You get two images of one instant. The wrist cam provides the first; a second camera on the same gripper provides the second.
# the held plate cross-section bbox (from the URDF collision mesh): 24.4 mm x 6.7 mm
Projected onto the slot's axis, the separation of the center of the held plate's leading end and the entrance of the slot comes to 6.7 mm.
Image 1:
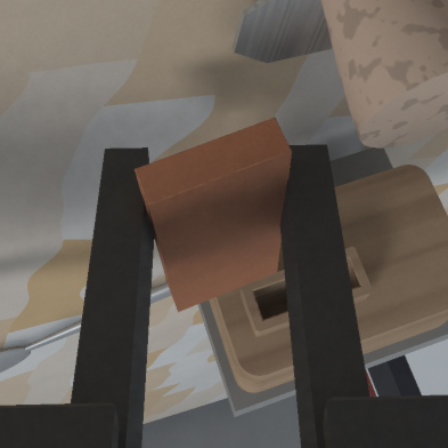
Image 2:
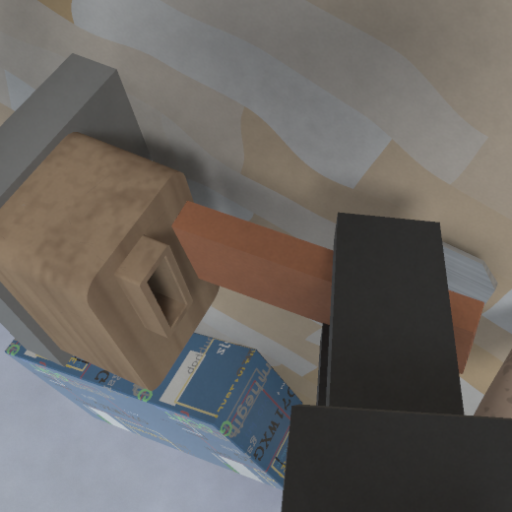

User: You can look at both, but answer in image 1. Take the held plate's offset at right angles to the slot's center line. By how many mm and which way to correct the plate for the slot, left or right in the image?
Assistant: 20.1 mm right

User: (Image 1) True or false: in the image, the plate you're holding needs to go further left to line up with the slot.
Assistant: False

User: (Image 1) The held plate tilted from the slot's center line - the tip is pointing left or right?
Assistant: Right

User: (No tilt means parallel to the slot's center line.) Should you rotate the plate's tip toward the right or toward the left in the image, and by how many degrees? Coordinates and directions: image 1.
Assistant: Toward the left, 2°

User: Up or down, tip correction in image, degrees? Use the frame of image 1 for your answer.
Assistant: Up 2°

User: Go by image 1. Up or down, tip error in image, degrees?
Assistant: Down 2°

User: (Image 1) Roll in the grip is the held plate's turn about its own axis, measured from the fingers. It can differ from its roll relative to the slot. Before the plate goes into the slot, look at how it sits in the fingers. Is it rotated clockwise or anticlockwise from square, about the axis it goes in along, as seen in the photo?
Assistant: It's rotated anticlockwise from square.

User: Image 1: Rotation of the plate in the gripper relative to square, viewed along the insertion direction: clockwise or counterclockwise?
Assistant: Counterclockwise

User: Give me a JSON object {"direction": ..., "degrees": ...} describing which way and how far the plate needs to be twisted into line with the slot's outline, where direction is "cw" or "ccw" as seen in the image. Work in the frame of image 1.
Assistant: {"direction": "cw", "degrees": 3}

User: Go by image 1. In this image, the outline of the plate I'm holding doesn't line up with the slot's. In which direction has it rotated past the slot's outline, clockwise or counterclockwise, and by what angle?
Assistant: Counterclockwise, 3°.
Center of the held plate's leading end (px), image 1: (222, 278)
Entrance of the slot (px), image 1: (306, 288)
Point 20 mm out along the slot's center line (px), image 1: (316, 264)
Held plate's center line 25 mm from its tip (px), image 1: (219, 243)
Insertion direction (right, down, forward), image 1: [-0.02, 0.45, 0.89]
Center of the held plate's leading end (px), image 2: (192, 241)
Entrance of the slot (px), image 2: (168, 294)
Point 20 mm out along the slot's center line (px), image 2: (241, 325)
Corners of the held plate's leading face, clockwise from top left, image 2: (186, 200), (211, 254), (198, 278), (170, 225)
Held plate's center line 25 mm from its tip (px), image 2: (294, 277)
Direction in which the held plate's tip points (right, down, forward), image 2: [-0.93, -0.31, 0.18]
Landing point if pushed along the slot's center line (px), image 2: (167, 230)
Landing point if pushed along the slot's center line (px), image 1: (222, 286)
